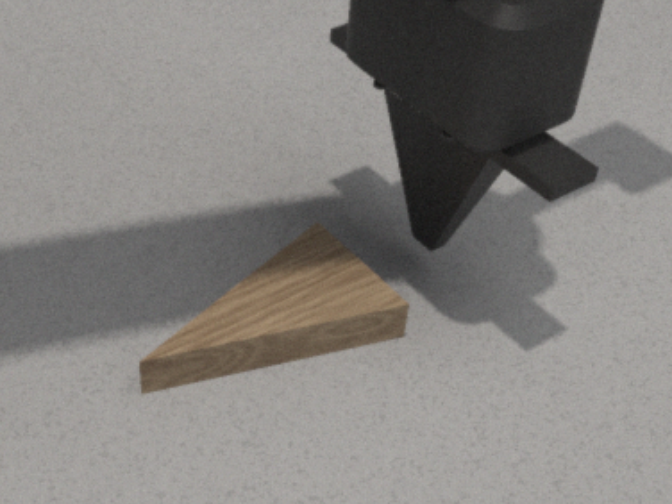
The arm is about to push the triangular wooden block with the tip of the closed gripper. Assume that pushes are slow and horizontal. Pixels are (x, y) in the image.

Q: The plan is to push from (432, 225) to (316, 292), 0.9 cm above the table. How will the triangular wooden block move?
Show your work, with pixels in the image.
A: In the image, it goes mostly left.
The center of mass is at (291, 309).
The push's line passes through the center of mass.
Pushing left, through the center of mass, slides it with almost no turn.
Answer: It slides along with almost no turn.
